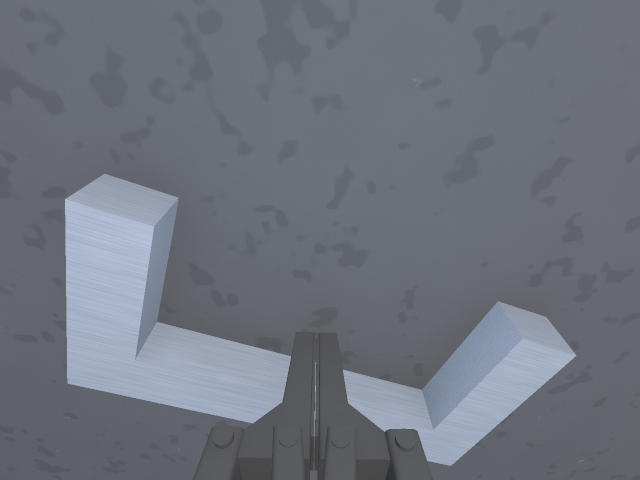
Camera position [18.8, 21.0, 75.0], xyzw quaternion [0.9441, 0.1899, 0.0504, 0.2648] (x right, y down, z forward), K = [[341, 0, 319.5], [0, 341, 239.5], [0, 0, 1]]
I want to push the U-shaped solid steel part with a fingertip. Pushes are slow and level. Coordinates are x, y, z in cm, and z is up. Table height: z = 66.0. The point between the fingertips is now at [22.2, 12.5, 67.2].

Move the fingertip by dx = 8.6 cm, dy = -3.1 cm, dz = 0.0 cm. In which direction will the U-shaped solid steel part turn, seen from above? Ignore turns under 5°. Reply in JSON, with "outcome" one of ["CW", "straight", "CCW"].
{"outcome": "CW"}

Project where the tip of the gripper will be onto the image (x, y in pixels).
[474, 448]

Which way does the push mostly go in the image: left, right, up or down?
right

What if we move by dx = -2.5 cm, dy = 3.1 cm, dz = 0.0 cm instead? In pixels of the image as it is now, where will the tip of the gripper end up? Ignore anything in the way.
[275, 257]

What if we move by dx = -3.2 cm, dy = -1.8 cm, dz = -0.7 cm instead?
[215, 343]
